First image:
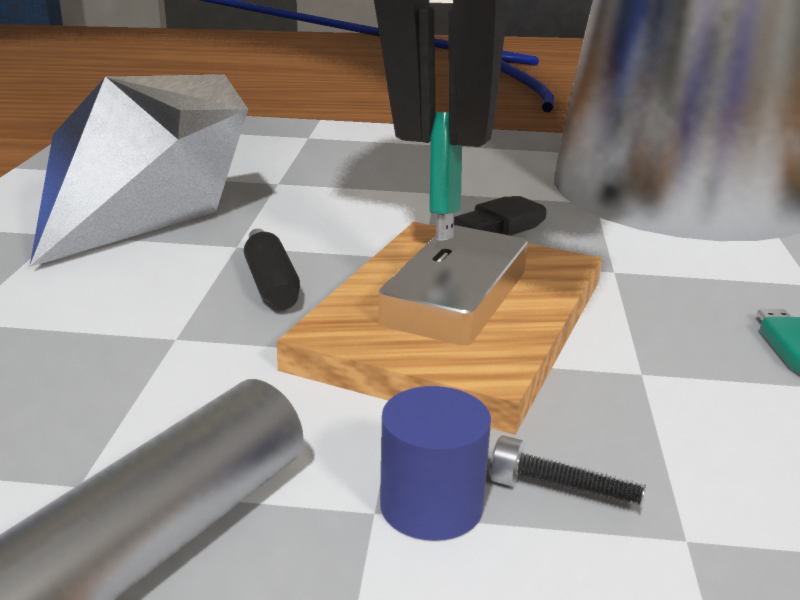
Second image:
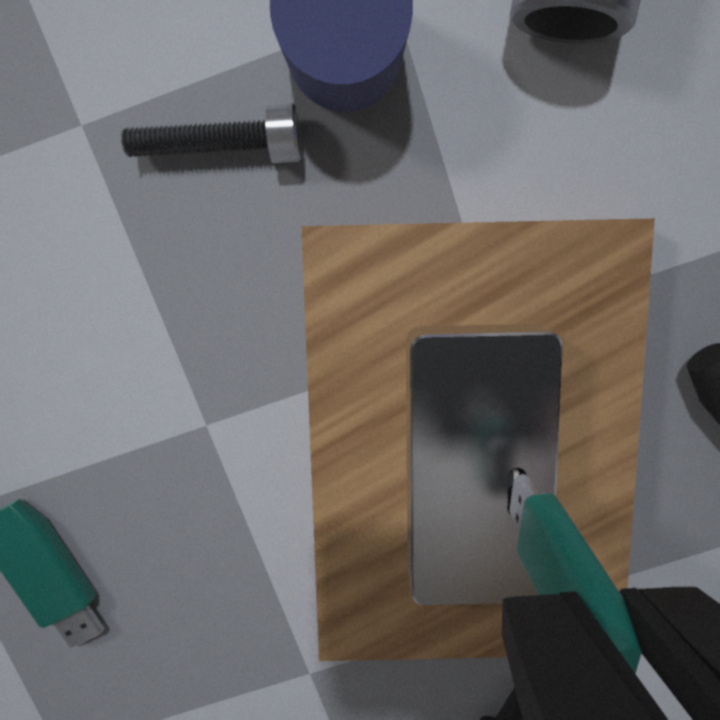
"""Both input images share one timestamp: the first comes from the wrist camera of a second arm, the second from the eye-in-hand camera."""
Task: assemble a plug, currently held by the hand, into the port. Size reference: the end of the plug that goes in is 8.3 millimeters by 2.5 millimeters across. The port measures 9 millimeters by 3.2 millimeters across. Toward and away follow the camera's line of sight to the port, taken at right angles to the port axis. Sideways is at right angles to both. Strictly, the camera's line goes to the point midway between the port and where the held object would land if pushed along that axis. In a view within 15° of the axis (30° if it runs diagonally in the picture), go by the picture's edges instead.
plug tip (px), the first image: [444, 238]
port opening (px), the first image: [442, 255]
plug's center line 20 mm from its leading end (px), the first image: [446, 161]
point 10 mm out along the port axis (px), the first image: [444, 220]
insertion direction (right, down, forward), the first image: [-0.03, 0.89, 0.46]
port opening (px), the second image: [516, 492]
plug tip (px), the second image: [518, 494]
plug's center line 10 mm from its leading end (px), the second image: [543, 537]
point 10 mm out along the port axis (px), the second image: [533, 518]
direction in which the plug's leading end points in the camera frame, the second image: [-0.14, -0.44, 0.89]
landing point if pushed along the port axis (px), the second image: [509, 480]
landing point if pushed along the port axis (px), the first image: [443, 259]

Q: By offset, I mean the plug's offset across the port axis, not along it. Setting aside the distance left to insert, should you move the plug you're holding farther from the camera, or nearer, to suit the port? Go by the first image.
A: Farther

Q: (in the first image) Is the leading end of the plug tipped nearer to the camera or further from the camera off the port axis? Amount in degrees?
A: nearer, 17°

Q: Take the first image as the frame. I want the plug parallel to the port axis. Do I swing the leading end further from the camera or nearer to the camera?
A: further

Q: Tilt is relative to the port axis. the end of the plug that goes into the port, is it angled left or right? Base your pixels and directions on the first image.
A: right

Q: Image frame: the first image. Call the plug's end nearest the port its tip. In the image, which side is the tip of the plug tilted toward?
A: Right

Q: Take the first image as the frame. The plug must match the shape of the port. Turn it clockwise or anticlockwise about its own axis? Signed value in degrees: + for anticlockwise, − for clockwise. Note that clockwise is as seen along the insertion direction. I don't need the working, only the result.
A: 0
